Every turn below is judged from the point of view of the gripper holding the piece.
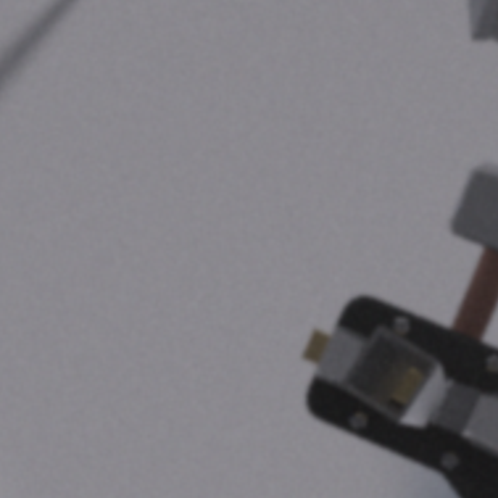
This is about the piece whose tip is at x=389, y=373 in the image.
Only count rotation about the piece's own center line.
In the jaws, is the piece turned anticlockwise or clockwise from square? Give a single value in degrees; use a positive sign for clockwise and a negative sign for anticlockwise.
-9
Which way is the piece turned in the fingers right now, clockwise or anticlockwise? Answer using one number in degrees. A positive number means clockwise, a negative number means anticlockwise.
-9
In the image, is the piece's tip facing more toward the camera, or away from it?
toward
